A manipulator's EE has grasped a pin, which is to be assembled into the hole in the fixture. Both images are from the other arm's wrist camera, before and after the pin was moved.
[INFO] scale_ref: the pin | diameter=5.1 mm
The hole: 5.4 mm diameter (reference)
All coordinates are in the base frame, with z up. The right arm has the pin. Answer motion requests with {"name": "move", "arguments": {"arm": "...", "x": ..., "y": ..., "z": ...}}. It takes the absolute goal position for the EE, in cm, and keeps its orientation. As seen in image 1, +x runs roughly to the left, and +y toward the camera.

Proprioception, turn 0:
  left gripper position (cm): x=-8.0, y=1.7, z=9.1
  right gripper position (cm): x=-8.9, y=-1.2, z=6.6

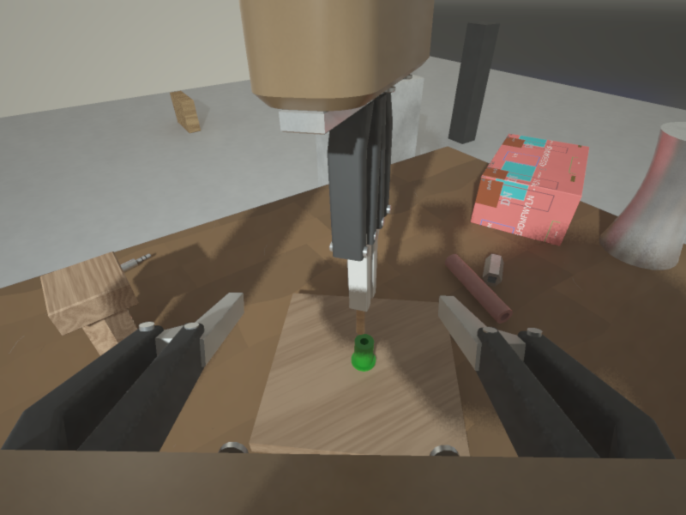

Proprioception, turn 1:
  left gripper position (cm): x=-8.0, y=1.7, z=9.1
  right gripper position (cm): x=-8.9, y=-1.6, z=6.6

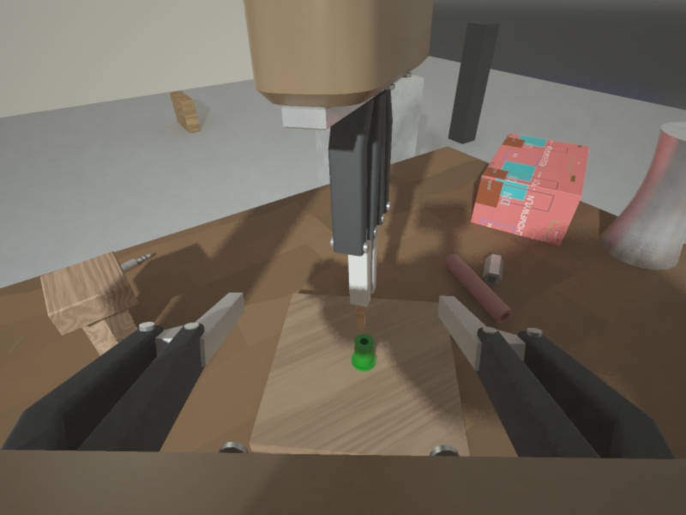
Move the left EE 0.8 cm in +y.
{"name": "move", "arguments": {"arm": "left", "x": -8.0, "y": 2.5, "z": 9.1}}
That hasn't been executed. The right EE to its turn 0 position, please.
{"name": "move", "arguments": {"arm": "right", "x": -8.9, "y": -1.2, "z": 6.6}}
